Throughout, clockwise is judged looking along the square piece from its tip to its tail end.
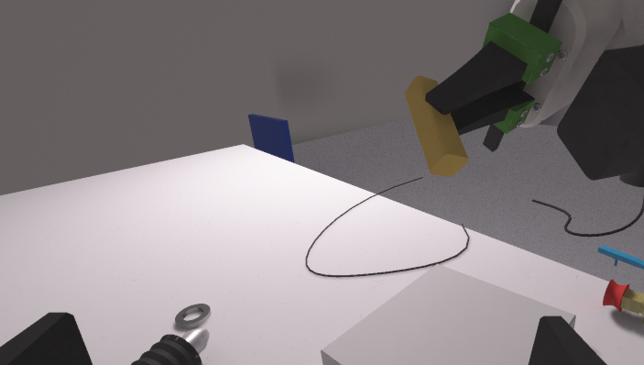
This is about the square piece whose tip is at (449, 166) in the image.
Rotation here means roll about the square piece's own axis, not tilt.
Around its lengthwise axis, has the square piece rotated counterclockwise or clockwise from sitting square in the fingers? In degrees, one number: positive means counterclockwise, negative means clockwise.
-25.3

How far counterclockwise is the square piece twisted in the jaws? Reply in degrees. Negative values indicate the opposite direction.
-25.3
